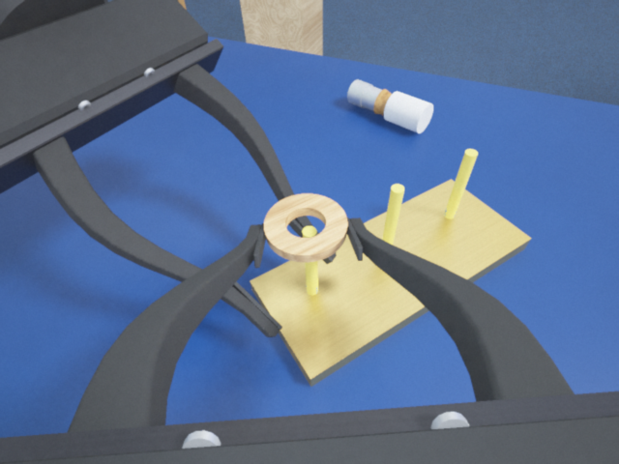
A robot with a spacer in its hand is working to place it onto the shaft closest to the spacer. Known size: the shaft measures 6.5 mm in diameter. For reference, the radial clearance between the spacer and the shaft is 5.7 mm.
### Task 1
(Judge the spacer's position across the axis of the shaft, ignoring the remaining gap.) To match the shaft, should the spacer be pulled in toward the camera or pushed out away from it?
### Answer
Pushed out
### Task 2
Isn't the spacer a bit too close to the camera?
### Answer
Yes
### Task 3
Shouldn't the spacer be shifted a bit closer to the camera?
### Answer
No
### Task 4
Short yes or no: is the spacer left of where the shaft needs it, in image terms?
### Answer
Yes
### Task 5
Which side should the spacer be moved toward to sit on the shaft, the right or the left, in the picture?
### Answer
right
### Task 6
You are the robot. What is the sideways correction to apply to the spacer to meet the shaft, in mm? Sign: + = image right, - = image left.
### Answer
+1.5 mm
